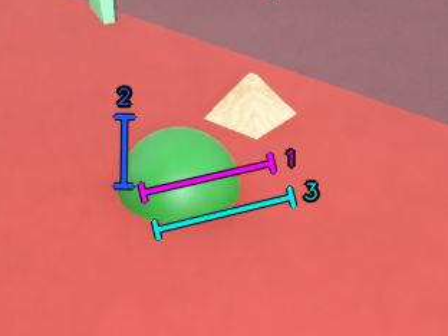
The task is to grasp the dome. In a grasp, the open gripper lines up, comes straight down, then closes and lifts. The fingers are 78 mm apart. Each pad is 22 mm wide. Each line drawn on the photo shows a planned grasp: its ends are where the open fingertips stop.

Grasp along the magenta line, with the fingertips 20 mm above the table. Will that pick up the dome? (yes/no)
no
